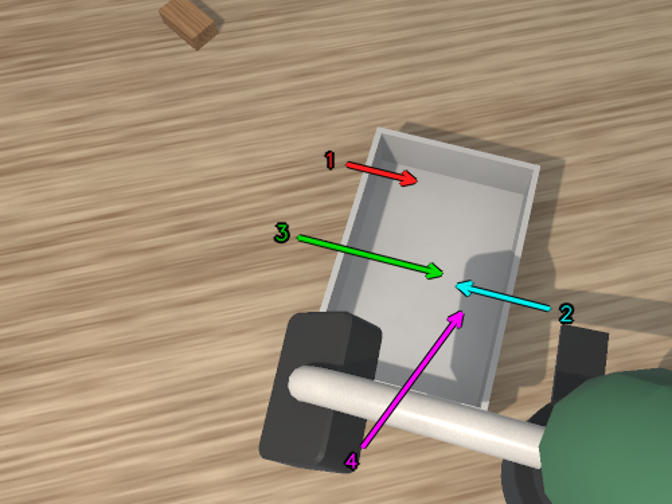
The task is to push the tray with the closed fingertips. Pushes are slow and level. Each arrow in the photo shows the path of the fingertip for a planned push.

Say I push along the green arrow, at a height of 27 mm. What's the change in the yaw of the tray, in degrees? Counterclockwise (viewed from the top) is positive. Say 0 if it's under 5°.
0

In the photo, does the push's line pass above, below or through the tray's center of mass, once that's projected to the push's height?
Through it

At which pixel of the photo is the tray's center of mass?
(426, 275)

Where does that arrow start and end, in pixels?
From (299, 237) to (439, 273)
